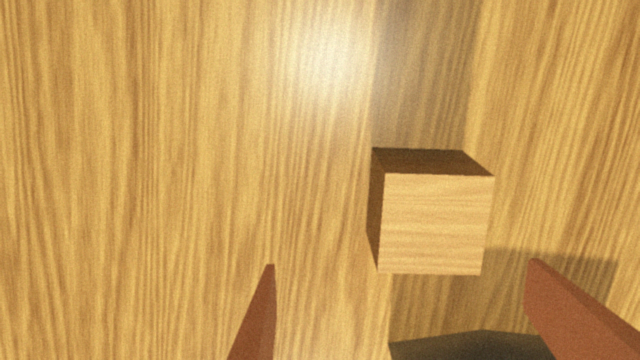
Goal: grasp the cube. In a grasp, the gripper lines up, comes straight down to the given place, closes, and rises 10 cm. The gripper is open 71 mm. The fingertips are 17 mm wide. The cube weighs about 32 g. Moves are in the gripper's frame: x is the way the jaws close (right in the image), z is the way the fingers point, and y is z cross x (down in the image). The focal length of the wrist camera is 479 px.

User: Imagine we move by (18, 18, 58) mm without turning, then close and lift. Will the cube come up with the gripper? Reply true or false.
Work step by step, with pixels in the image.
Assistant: Open fingertips: (332, 253) and (504, 249)
Their height above the table: 13 mm
Way in: clear.
The fingers overlap it by 24 mm from their tips.
Width at the pads: 37 mm
Once gripped, the pads press on it head-on.
Weight: about 32 g
Center of mass: (422, 207), 18 mm horizontally from the middle of where it's gripped
The pads can hold that.
Answer: true

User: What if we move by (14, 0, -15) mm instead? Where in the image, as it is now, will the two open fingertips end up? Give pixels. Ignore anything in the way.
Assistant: (325, 316) and (601, 310)

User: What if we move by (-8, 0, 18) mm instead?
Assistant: (256, 259) and (477, 254)
